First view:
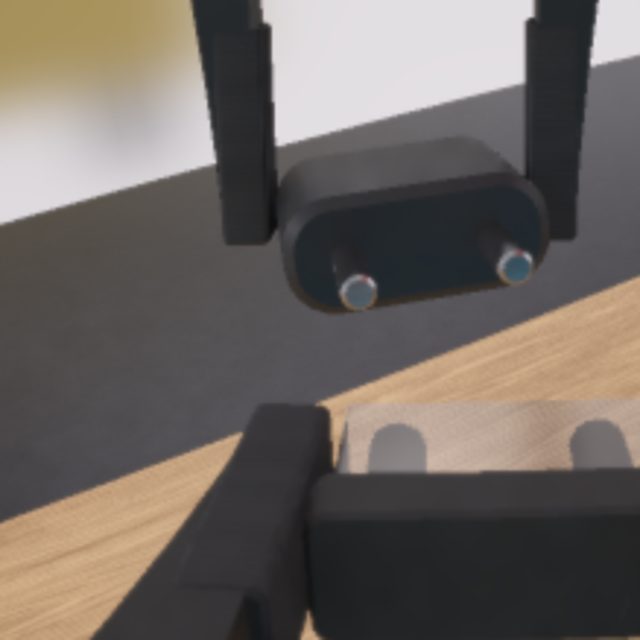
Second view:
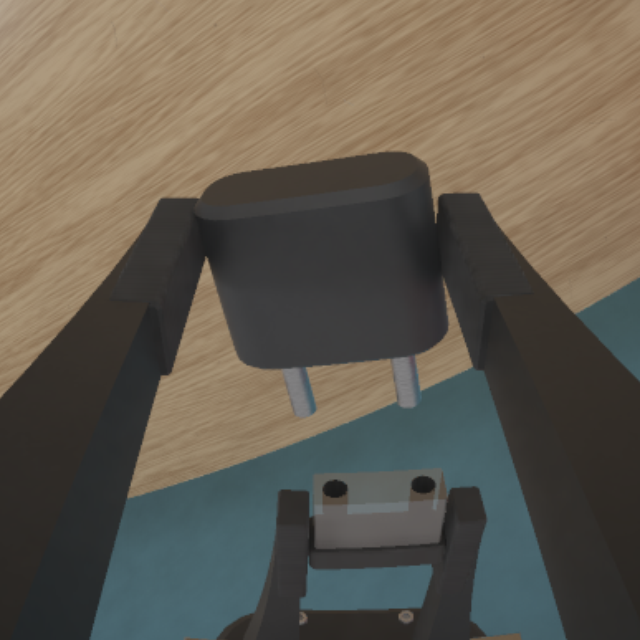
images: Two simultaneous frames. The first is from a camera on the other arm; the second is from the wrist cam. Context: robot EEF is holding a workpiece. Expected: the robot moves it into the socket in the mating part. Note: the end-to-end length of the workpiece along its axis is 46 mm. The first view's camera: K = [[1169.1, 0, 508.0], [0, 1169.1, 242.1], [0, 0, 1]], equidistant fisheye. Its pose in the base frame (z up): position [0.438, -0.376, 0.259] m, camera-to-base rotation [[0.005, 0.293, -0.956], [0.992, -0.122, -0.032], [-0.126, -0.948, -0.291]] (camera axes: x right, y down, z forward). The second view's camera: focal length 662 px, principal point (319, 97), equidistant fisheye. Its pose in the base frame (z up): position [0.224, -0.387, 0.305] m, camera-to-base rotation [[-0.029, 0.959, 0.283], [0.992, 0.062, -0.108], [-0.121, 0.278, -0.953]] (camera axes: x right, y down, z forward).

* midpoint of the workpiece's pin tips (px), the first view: (438, 281)
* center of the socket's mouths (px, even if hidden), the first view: (498, 447)
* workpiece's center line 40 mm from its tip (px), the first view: (395, 203)
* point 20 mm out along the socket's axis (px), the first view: (490, 368)
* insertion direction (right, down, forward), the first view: [0.05, 0.27, -0.96]
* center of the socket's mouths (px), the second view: (379, 487)
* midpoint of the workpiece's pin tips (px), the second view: (357, 407)
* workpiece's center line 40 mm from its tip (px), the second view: (315, 213)
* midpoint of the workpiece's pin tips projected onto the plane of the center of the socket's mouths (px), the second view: (354, 511)
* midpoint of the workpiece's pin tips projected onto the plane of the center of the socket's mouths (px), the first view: (436, 382)
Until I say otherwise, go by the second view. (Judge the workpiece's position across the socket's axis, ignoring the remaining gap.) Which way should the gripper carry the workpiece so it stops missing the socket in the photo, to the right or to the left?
It should carry it to the right.
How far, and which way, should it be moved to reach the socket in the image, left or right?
5 mm right
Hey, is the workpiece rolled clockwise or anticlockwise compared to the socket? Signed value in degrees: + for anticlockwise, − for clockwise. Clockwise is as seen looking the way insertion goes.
-6
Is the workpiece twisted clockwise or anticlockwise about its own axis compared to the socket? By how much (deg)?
clockwise, 6°
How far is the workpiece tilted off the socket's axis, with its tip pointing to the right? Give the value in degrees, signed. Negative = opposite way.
10
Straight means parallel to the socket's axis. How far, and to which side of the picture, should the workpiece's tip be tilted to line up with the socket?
10° to the left
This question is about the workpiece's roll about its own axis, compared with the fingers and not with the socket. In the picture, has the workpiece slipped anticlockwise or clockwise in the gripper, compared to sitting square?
clockwise
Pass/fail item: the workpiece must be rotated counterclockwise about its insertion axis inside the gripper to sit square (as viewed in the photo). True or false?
True
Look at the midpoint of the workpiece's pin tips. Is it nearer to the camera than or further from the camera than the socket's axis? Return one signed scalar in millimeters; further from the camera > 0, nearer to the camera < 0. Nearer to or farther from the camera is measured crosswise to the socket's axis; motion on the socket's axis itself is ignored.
-7
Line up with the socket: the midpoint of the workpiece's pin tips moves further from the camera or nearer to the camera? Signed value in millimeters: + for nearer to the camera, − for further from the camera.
-7
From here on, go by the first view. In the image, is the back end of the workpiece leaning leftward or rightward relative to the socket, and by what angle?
Leftward, 10°
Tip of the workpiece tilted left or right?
Right
